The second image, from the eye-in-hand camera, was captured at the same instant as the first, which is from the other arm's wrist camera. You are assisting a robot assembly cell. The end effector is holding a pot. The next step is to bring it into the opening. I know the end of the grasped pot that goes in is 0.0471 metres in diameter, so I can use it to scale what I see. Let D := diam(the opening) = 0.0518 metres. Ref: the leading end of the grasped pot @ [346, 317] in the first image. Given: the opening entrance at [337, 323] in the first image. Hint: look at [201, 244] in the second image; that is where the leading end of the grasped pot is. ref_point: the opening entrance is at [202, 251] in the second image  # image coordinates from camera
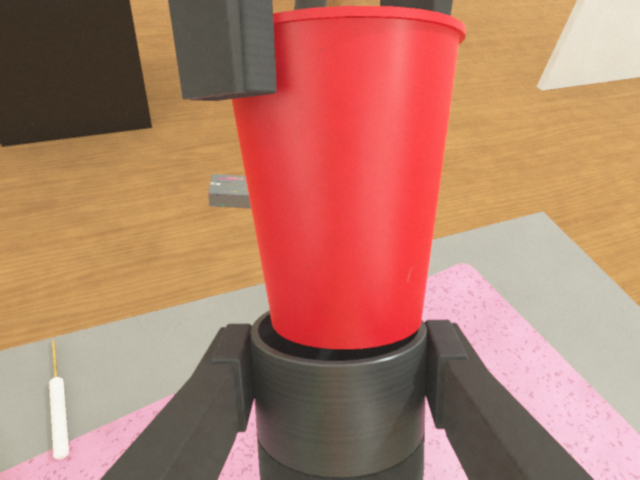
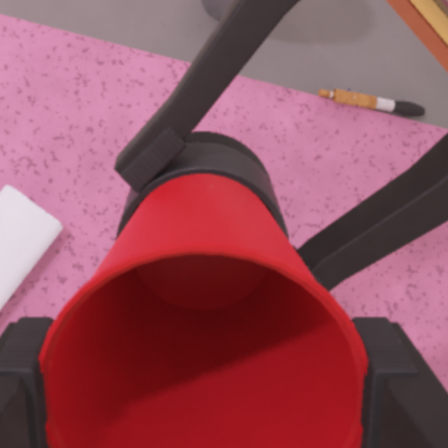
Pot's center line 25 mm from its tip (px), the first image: [344, 240]
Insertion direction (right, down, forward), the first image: [0.03, 0.98, 0.21]
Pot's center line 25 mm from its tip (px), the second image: [201, 278]
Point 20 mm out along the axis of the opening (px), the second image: [202, 277]
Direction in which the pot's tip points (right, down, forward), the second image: [0.04, -0.31, 0.95]
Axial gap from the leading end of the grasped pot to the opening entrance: 0.0033 m
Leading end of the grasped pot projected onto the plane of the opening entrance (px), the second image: [201, 241]
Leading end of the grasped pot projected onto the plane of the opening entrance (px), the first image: [346, 326]
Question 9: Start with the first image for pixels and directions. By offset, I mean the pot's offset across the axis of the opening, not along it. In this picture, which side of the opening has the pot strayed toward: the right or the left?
It has strayed toward the right.
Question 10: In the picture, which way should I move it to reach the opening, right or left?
left
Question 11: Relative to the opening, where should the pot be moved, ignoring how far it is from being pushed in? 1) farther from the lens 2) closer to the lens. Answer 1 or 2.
1
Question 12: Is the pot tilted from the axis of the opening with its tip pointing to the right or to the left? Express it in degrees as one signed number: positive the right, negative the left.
0
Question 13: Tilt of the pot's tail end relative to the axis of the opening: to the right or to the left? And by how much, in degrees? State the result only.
0 degrees
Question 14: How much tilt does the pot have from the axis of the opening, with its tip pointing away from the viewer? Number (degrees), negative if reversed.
-1
